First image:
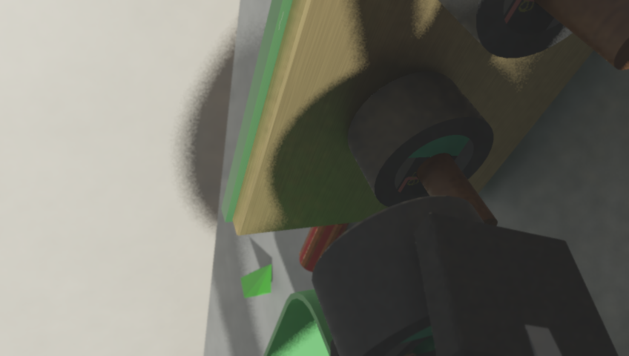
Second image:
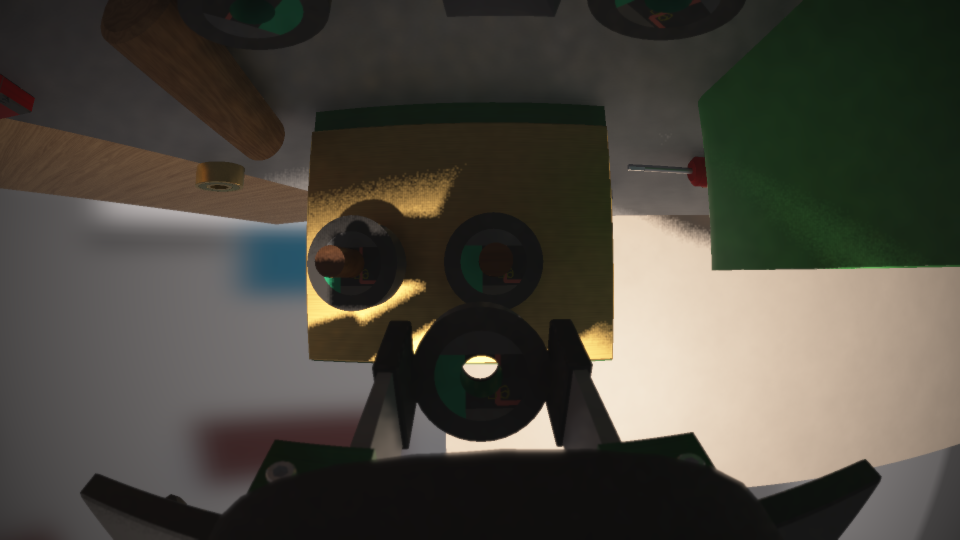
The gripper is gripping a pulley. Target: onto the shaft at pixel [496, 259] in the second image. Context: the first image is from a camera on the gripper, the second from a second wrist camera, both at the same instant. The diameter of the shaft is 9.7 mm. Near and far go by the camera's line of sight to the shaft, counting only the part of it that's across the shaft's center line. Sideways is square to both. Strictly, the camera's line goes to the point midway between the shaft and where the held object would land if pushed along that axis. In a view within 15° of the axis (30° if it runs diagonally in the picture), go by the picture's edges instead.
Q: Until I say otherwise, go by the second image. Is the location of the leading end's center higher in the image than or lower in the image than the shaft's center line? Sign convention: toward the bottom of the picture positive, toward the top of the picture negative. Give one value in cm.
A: 2.8

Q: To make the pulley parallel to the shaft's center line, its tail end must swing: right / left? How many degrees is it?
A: 1 degree left

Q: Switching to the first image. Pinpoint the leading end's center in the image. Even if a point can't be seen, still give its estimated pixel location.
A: (392, 248)

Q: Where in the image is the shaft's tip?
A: (478, 231)

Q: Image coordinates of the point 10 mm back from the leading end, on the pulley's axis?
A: (417, 295)

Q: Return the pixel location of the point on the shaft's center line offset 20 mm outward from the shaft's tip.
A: (532, 310)

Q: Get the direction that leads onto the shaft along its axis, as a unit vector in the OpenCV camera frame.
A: [-0.34, -0.73, 0.59]

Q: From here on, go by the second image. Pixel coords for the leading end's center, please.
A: (480, 360)

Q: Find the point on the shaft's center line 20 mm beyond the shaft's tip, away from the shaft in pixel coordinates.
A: (499, 256)

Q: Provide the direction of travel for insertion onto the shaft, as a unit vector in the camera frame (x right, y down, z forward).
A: [0.00, 0.01, 1.00]

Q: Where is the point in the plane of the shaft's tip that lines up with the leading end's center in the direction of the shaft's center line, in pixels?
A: (480, 358)

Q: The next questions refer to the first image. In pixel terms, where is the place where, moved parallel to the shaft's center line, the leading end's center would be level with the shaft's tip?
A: (384, 232)

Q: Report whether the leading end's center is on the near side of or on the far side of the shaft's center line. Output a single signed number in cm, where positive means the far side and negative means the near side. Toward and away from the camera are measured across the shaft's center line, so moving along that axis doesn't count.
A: -2.3
